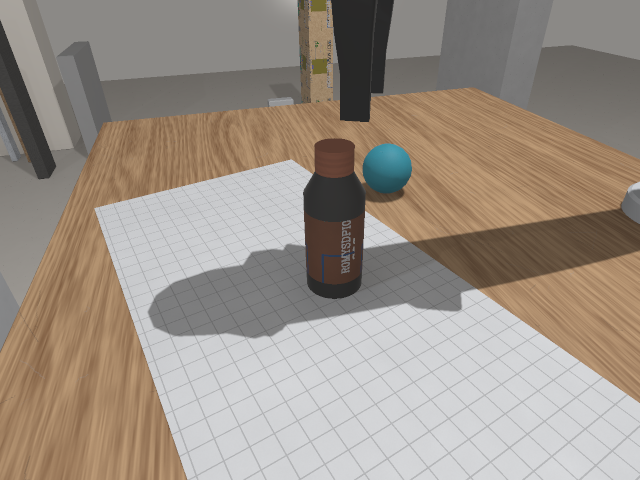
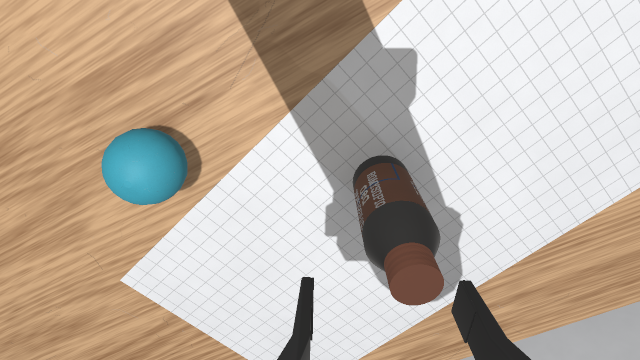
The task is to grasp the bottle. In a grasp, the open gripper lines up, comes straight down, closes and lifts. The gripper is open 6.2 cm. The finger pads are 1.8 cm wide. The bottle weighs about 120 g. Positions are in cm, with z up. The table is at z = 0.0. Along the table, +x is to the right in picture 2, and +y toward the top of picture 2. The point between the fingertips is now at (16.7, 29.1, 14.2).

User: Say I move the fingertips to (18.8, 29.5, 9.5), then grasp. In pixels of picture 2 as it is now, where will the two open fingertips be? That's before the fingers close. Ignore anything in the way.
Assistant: (352, 225) and (463, 227)

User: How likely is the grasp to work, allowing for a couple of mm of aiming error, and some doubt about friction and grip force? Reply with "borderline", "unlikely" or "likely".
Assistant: unlikely
